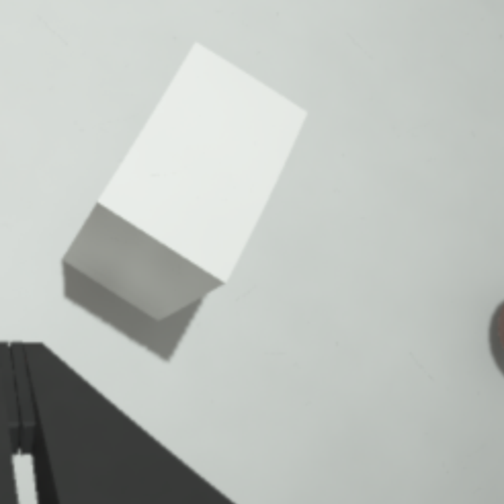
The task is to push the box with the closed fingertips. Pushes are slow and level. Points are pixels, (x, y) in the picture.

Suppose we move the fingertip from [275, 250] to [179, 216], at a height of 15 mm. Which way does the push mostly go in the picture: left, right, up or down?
left

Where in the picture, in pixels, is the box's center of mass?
[178, 192]

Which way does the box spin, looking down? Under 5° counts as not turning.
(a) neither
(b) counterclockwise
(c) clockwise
a
